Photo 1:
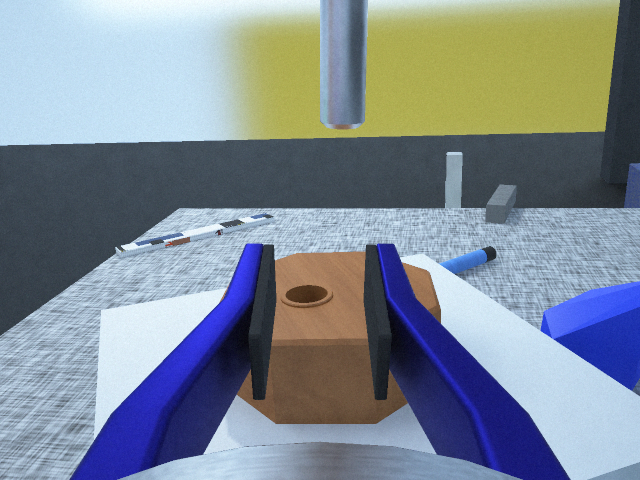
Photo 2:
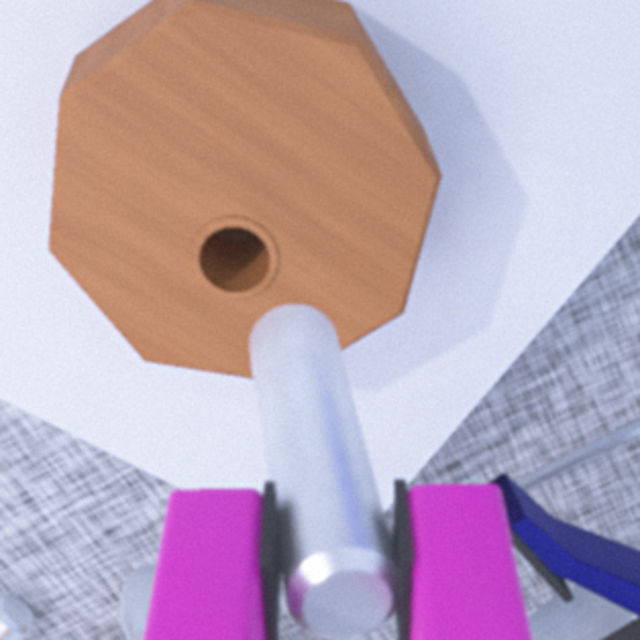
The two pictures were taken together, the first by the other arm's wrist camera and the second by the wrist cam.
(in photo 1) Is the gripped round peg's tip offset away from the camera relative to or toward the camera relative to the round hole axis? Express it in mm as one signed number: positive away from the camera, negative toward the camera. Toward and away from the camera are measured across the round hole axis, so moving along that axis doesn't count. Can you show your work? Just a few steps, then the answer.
Photo 1: leading end at (342, 126), round hole at (306, 293)
Photo 2: leading end at (292, 339), round hole at (234, 260)
Let g be the gap along the axis, d the offset away from photo 1's camera, and s the offset to the right in photo 1
s ≈ 16.3 mm
In photo 1 it looks 58.1 mm out along the axis: 0.91 g + 0.41 d - 0.02 s = 58.1
In photo 2 it looks 13.7 mm out along the axis: 0.41 g - 0.7 d - 0.59 s = 13.7
Solving: g = 62.7 mm, d = 3.4 mm
Answer: 3.4
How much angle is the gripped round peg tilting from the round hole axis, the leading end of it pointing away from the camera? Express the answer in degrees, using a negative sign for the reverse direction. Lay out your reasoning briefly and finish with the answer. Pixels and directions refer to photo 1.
If it were straight, the gripped round peg would be seen about 82° from end-on
It's seen about 80° from end-on
Its back end leans 82 - 80 = 2° toward the camera, so its leading end points away from the camera
Answer: 2
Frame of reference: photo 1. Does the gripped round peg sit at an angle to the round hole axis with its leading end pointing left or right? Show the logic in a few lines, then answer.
Leading end at (342, 126)
30 mm back along its center line: (343, 36)
If it were straight, that would be at (339, 36)
The difference has a component of 4.3 px right
At about 2.98 px/mm, that's 4.3 / 2.98 = 1.4 mm
Its back end leans asin(1.4 / 30) = 3° that way, so its leading end points left
Answer: left
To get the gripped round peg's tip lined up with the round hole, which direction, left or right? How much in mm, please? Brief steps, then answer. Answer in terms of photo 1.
Leading end at (342, 126), round hole at (306, 293)
Gap along the axis ≈ 62.7 mm
Pushed straight in, it lands at (348, 288)
Its miss has a component of 42.0 px right
Scale that way ≈ 2.58 px/mm
Offset = 42.0 / 2.58 = 16.3 mm
Answer: 16.3 mm left
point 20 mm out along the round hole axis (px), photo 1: (303, 245)
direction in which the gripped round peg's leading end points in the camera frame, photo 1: [0.00, 0.93, 0.36]
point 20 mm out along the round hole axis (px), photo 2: (234, 298)
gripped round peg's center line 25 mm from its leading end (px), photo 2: (306, 410)
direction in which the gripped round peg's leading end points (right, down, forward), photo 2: [-0.15, -0.61, 0.78]
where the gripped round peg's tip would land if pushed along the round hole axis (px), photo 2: (281, 207)
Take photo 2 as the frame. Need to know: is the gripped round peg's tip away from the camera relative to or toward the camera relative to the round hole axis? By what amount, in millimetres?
12.3 mm toward
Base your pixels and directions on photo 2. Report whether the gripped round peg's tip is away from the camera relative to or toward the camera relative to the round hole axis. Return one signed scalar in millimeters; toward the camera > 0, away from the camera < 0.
12.3
